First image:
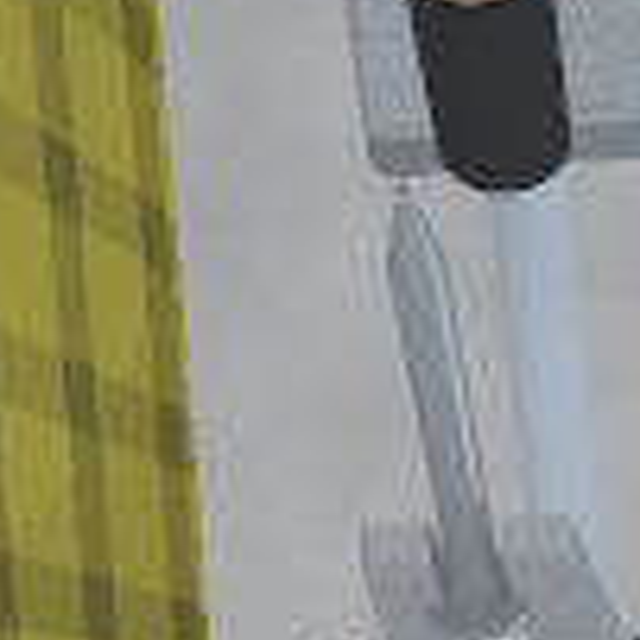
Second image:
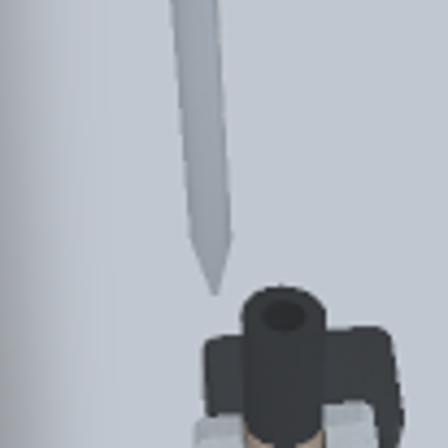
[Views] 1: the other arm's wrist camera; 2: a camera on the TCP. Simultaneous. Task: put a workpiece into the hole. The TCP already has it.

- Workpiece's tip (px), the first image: (401,183)
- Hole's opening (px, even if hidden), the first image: (503,139)
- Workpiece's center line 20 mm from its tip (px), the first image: (440,391)
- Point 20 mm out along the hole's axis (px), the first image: (534,321)
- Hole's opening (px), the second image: (283,316)
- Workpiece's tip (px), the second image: (214,294)
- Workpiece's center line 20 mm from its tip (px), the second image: (203,125)
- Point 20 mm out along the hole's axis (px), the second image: (283,166)
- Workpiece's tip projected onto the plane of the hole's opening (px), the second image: (215,300)
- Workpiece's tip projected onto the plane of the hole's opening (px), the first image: (399,175)
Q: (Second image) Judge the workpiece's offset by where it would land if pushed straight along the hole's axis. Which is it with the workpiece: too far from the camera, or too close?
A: Too far from the camera, 3 mm.
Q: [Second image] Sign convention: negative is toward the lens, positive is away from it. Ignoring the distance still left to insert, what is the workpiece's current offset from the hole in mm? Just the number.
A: 3
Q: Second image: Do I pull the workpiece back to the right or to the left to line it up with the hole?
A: right
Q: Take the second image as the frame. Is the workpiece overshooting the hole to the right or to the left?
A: left
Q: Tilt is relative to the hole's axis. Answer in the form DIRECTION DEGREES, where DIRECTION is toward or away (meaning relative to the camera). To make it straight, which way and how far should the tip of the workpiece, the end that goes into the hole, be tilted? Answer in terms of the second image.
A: away 9
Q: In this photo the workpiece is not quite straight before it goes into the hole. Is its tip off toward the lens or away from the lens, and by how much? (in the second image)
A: Toward the lens, 9°
